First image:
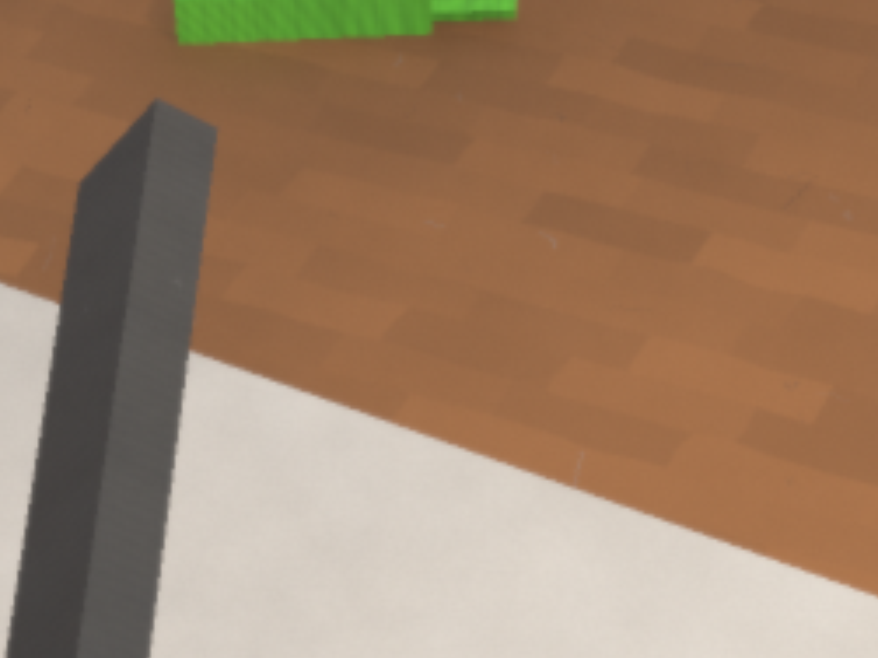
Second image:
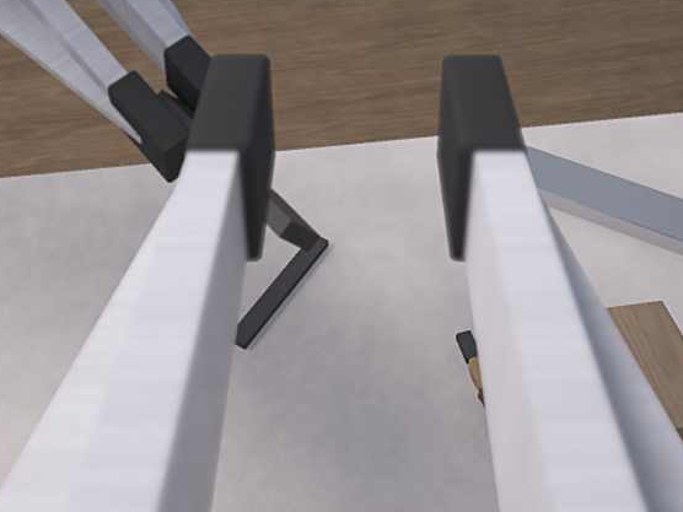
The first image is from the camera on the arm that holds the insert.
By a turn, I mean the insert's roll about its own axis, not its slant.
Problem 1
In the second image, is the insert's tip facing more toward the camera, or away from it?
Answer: Toward
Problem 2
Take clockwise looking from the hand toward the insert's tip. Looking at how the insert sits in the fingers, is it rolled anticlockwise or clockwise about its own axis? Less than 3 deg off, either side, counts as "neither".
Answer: Clockwise
